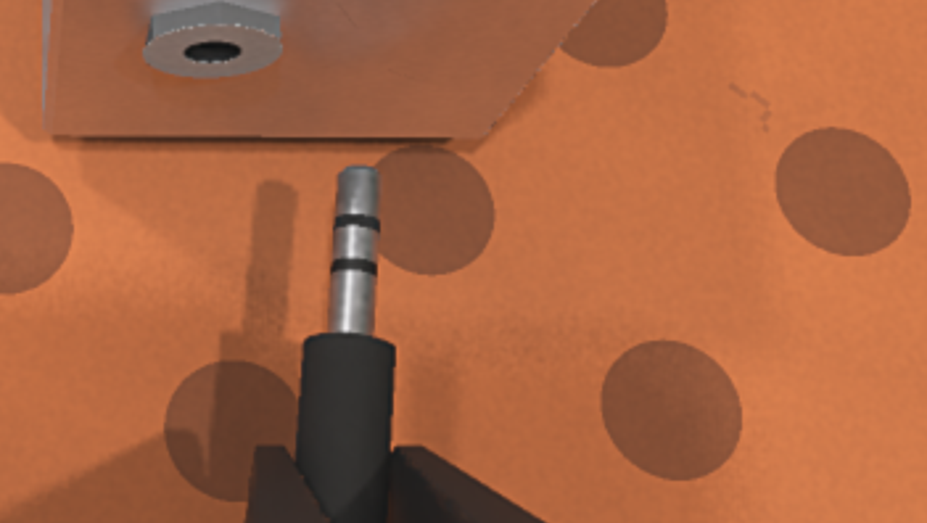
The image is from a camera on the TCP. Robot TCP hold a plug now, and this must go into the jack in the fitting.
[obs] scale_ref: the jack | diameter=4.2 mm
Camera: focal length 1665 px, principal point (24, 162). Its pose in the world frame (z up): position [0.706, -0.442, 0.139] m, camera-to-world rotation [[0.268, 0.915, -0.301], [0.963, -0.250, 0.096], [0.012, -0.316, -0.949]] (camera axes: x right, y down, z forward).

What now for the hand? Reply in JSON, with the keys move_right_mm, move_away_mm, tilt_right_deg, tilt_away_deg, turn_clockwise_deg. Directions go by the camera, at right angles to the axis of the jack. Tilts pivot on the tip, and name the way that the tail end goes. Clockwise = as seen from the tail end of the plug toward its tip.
{"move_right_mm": -10.4, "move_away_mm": -15.2, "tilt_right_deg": 7, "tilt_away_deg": 3, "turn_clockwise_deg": 0}
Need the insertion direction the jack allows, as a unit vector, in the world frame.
[-0.96, 0.27, 0.00]
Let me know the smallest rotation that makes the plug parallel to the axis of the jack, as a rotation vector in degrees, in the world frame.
[1, 2, 7]
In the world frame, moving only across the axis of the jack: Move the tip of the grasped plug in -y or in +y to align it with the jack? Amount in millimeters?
12.4 mm -y
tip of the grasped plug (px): (360, 170)
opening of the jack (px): (212, 51)
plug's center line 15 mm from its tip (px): (348, 358)
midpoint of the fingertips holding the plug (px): (334, 505)
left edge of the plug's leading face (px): (344, 169)
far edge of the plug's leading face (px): (360, 176)
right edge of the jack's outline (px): (242, 50)
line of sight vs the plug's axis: 68.8 deg
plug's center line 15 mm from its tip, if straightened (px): (372, 361)
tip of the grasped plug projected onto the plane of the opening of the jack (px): (357, 116)
